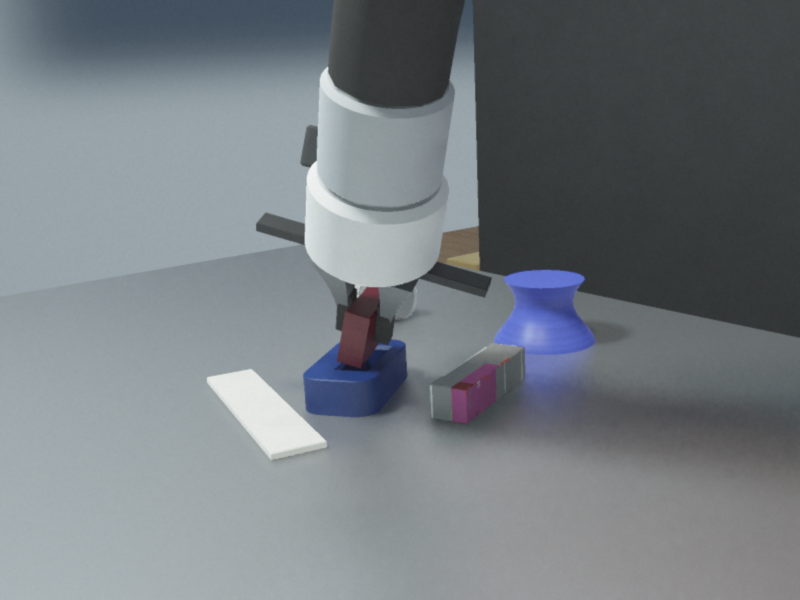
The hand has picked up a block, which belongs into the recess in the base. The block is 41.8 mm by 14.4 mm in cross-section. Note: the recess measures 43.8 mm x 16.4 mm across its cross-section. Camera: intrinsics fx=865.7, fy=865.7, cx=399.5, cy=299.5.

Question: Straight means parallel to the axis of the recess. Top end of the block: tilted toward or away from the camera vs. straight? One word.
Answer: toward

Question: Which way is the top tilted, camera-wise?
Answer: Toward the camera.

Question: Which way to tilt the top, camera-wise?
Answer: Away from the camera.

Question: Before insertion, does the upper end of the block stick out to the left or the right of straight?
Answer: right

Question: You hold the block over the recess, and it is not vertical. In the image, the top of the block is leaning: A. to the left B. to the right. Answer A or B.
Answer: B

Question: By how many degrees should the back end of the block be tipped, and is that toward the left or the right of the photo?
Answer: 12°, toward the left.

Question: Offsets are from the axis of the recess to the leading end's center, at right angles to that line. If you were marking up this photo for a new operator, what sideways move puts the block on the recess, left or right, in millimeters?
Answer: Right, 1.6 mm

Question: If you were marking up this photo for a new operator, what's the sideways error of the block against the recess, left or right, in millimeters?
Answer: Left, 1.6 mm

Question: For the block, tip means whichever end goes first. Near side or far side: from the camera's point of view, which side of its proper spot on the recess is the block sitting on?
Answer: Near side

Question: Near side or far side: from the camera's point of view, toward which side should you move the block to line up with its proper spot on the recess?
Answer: Far side
